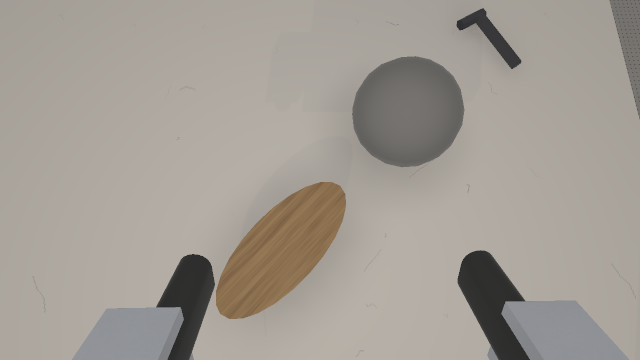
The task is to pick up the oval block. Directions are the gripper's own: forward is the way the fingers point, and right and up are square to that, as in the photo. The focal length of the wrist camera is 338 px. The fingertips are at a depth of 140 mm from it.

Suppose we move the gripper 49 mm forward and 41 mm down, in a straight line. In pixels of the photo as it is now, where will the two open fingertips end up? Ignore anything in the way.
[244, 268] and [413, 266]

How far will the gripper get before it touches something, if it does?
About 60 mm

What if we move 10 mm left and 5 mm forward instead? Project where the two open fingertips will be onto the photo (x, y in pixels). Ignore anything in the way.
[193, 265] and [431, 262]

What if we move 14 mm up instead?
[209, 245] and [465, 241]
